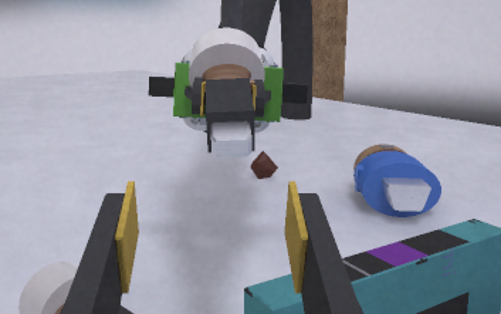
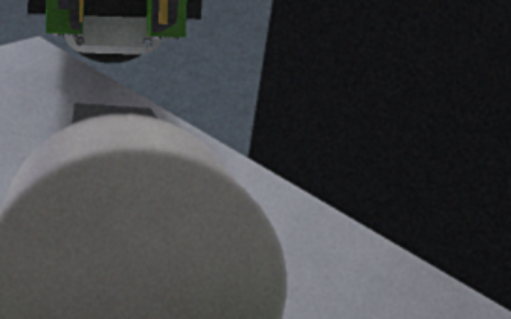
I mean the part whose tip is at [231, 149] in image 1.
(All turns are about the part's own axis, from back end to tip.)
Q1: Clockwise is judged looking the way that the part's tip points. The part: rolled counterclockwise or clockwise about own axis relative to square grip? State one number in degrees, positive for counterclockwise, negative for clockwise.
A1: -4
